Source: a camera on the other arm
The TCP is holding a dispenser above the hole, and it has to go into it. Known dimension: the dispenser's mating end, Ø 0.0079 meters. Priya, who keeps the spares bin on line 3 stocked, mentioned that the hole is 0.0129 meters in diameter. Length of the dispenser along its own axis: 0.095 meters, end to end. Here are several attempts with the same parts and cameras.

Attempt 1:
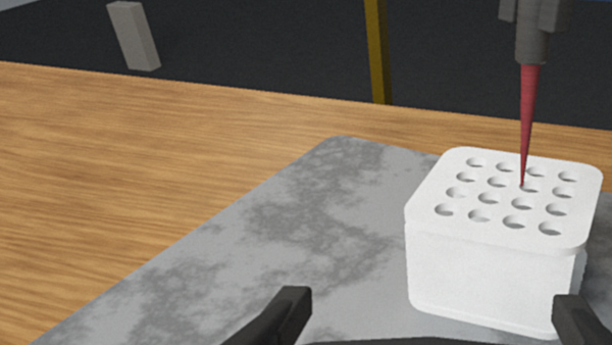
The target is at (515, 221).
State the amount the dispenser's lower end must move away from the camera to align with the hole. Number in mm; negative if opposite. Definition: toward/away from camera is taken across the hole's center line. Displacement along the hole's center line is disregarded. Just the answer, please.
6

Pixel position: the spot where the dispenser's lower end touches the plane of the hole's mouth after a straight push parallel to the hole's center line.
(517, 228)

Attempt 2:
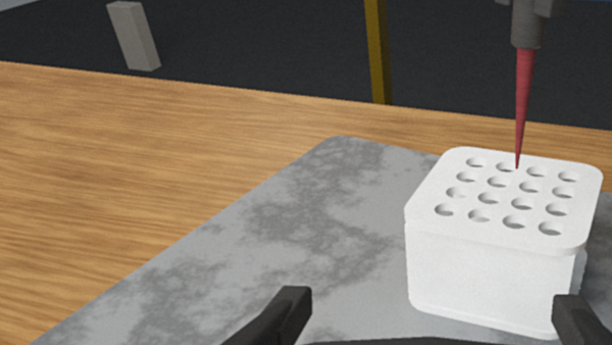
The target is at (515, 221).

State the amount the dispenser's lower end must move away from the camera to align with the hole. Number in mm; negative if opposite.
-1

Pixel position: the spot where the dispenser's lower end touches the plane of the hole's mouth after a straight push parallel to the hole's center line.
(512, 220)

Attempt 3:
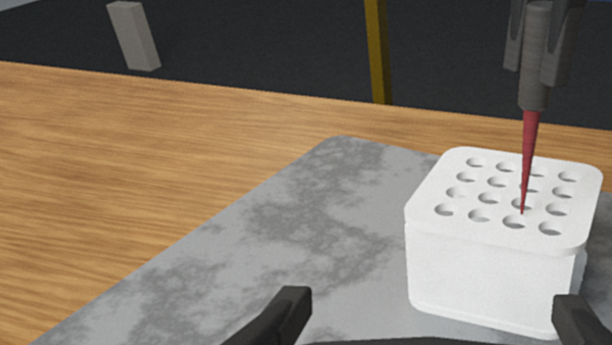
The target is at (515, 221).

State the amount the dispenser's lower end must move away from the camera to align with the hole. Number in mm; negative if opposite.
-6

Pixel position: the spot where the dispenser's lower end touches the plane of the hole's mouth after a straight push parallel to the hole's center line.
(521, 215)

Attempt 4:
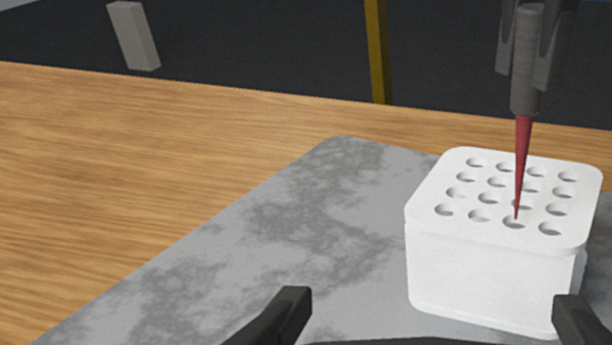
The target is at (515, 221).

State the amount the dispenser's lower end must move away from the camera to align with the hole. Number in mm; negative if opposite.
0

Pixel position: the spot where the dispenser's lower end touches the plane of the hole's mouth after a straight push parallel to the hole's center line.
(515, 221)

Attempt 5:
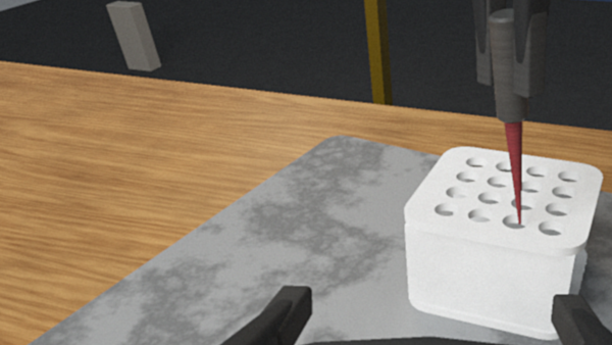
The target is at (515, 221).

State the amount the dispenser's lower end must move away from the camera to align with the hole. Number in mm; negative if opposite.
4

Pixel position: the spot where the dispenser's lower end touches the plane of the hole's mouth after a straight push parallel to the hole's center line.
(519, 226)

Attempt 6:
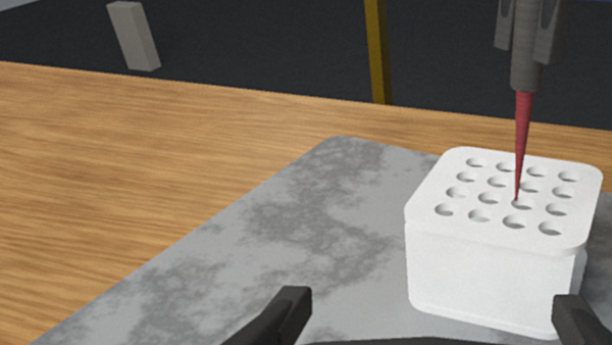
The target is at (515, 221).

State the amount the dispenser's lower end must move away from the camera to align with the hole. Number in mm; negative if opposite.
-1

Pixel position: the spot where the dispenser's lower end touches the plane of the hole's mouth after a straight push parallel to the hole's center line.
(514, 220)
